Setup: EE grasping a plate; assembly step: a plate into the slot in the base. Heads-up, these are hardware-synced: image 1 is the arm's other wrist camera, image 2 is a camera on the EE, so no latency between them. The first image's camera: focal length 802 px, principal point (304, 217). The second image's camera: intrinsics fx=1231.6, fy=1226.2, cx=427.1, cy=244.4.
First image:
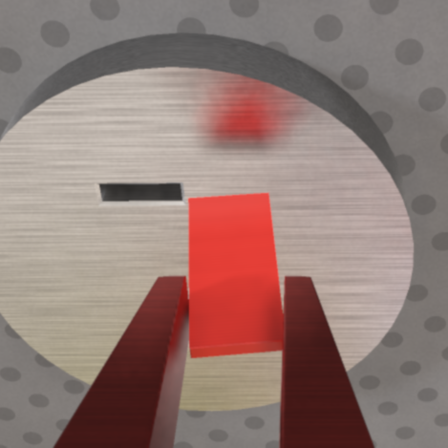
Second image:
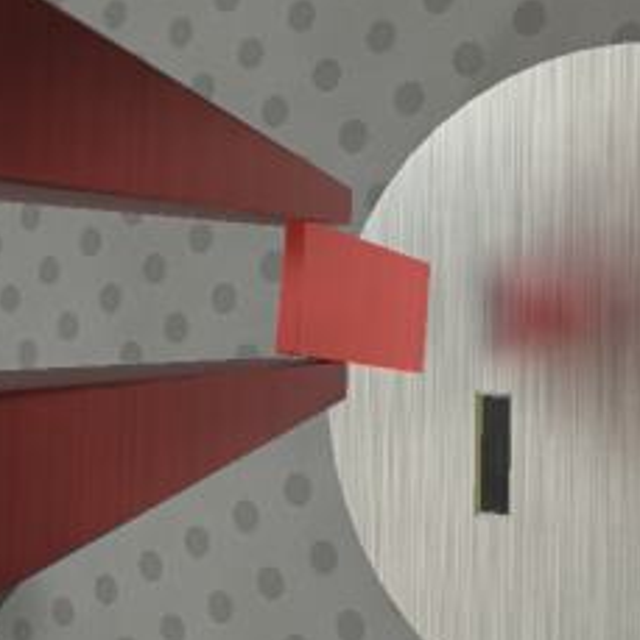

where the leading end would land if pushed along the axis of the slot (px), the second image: (456, 317)
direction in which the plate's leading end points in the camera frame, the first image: [-0.11, -0.68, 0.73]
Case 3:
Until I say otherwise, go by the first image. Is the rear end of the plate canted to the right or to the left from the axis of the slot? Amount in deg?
right, 8°
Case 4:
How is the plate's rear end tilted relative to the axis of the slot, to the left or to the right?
right
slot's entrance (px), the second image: (492, 455)
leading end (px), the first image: (229, 200)
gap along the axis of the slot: 11.2 mm
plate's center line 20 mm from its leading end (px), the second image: (354, 302)
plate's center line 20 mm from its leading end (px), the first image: (233, 275)
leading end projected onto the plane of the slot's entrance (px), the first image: (233, 168)
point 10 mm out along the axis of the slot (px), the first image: (132, 223)
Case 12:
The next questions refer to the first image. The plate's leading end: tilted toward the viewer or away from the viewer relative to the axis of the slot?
toward
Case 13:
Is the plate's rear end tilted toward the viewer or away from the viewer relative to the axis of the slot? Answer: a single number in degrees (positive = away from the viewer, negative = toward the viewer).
5
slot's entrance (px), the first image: (140, 194)
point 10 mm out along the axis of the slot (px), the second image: (459, 462)
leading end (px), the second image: (418, 318)
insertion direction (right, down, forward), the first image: [0.00, -0.60, 0.80]
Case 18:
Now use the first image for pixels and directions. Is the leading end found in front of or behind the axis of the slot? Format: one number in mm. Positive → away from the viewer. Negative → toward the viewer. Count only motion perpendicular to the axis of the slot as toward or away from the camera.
-11.3
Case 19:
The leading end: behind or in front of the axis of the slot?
in front
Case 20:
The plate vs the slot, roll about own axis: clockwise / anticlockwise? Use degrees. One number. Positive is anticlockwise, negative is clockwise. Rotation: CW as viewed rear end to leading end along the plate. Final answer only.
-1
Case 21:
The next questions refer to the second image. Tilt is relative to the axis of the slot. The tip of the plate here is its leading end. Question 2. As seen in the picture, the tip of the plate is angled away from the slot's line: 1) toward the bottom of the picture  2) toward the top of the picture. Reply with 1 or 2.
1
